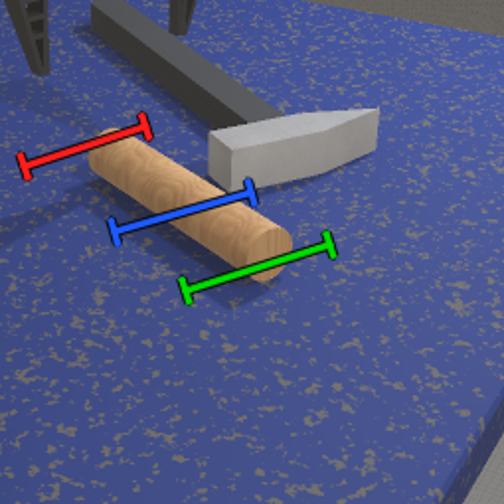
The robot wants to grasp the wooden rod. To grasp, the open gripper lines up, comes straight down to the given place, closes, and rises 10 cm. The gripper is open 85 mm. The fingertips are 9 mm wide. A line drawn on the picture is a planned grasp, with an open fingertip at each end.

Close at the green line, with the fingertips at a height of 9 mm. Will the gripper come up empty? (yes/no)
no
